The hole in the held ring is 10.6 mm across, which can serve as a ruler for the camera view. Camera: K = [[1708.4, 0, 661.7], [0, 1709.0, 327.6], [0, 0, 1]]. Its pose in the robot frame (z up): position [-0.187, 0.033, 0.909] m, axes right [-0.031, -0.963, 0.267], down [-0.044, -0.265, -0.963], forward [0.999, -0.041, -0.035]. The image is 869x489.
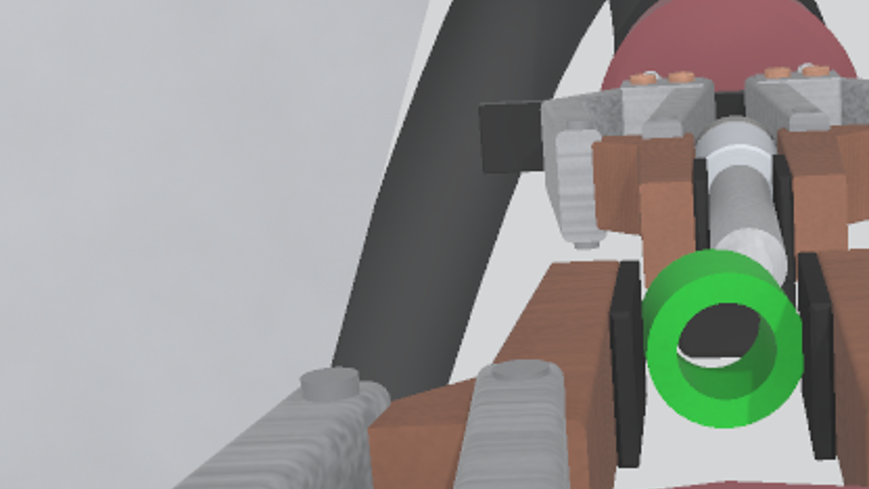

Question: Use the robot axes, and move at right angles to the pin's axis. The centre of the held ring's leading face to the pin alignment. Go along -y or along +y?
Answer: -y

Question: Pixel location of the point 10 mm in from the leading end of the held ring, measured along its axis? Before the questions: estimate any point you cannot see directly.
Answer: (723, 343)

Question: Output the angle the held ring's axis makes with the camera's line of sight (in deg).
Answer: 14.9

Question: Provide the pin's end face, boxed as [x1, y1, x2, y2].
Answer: [726, 246, 772, 291]

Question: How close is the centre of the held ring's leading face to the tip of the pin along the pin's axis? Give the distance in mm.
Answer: Can't tell exactly when looking along the axis: probably 11 to 34 mm. A look from the side would settle it.

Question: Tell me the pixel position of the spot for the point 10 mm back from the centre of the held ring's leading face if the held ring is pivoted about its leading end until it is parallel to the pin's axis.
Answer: (713, 343)

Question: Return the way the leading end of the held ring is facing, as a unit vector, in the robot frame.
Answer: [0.98, 0.10, 0.17]

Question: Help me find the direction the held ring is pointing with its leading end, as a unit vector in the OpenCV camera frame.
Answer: [-0.08, -0.24, 0.97]

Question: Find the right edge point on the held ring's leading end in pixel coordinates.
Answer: (787, 320)

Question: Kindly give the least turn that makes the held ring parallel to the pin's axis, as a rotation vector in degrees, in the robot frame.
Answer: [1, -2, -6]

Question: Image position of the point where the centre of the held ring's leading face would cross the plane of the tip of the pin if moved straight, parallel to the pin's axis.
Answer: (712, 267)

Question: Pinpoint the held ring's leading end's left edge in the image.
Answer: (638, 323)

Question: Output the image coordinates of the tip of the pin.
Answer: (749, 269)
